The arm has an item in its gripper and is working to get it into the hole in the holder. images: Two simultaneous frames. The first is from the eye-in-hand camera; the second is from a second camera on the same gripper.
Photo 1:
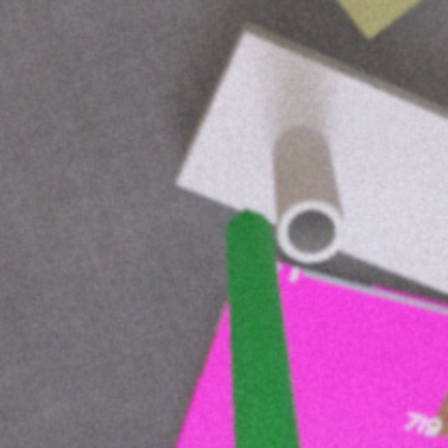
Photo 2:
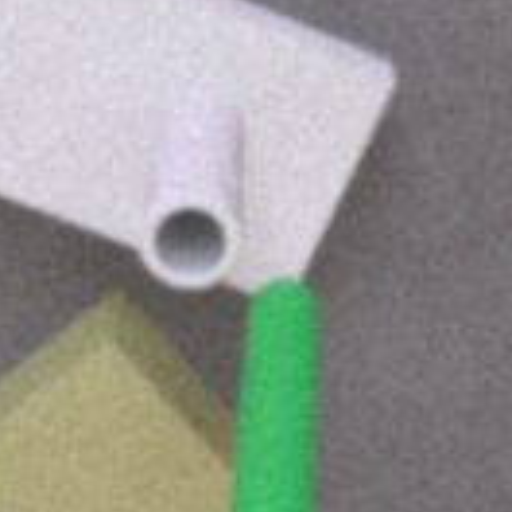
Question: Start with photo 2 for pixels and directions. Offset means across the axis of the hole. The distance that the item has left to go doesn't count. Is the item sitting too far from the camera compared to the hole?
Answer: Yes
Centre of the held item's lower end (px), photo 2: x=286, y=276
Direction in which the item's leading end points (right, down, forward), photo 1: [-0.03, -0.31, 0.95]
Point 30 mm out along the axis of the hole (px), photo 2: x=181, y=334
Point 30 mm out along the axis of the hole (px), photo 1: x=320, y=300
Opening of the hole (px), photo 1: x=311, y=231
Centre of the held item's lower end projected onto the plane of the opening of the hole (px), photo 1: x=247, y=209
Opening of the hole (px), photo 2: x=189, y=241
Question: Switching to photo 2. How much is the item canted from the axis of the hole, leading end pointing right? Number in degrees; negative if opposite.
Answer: 2
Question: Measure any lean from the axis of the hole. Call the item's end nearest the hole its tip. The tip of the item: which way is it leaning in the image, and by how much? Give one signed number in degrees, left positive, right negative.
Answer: -2°
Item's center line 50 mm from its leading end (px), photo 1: x=257, y=331
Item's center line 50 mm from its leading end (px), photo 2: x=275, y=448
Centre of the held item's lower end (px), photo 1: x=247, y=209
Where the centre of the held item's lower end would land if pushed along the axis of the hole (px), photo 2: x=286, y=276
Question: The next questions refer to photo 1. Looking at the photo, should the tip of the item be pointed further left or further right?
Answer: It should be pointed further right.
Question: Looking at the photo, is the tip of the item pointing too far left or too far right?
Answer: It's pointing too far left.
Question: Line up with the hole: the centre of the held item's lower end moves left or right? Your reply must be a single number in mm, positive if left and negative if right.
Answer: -12
